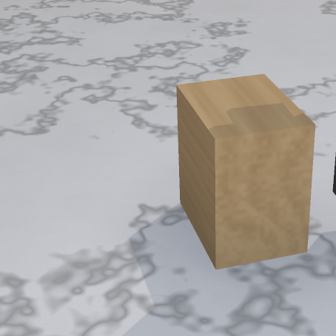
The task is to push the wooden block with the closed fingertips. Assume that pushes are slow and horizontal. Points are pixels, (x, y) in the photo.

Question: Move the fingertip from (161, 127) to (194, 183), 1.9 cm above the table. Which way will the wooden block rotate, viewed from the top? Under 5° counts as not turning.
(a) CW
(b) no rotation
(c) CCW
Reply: c
